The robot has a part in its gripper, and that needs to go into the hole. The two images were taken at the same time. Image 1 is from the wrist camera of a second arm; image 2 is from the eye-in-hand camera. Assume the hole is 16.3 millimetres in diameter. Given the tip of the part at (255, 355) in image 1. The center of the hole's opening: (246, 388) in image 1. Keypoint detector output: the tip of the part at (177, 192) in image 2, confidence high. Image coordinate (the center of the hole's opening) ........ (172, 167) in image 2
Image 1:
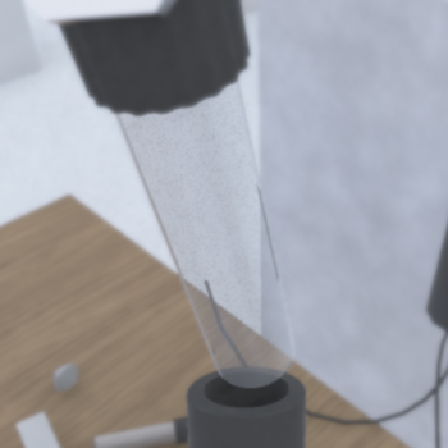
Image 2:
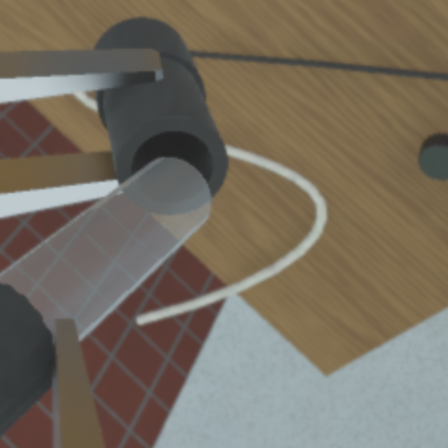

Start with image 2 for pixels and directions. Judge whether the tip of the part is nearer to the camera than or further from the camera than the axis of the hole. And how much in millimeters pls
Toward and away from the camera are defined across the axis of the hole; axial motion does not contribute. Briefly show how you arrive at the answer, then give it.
Image 2: tip at (177, 192), hole at (172, 167)
Image 1: tip at (255, 355), hole at (246, 388)
Let g be the gap along the axis, d the offset away from image 2's camera, and s the offset to the right in image 2
s ≈ -0.5 mm
In image 2 it looks 4.8 mm out along the axis: 0.5 g + 0.87 d = 4.8
In image 1 it looks 6.0 mm out along the axis: 0.91 g + 0.04 d + 0.41 s = 6.0
Solving: g = 6.7 mm, d = 1.6 mm
Answer: Further, 1.6 mm
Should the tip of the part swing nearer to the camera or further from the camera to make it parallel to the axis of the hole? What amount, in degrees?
Nearer, 16°
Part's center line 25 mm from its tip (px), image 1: (227, 263)
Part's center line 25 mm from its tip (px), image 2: (113, 246)
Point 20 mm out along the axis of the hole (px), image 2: (188, 221)
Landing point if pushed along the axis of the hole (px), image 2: (171, 175)
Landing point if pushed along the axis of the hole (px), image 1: (255, 389)
